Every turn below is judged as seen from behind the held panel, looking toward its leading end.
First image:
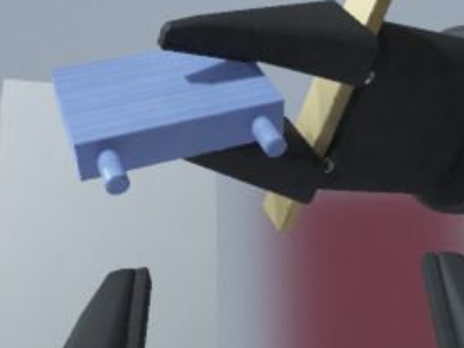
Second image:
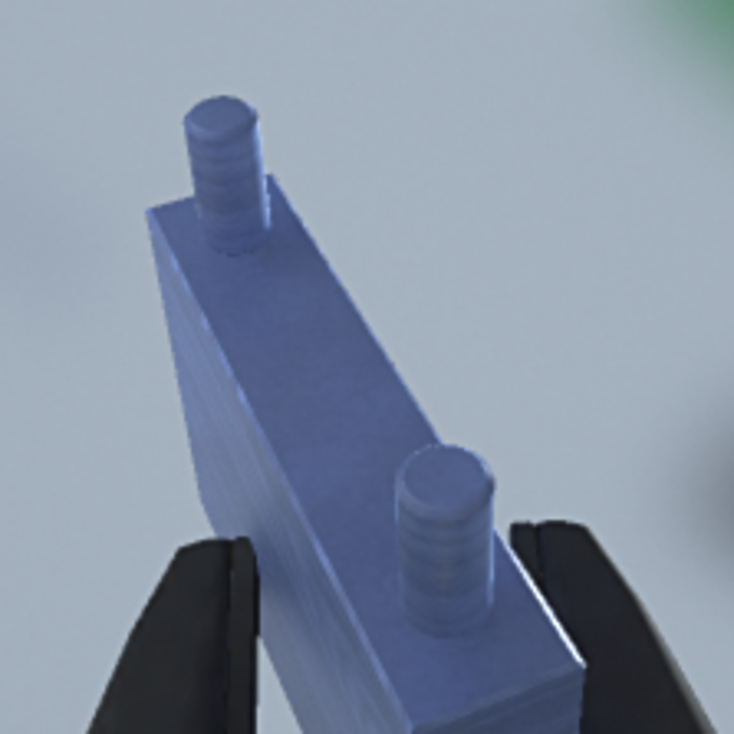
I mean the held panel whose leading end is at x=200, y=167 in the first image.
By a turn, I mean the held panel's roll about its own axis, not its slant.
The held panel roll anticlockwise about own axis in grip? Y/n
no
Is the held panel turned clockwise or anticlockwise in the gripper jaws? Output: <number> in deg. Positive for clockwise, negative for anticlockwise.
21
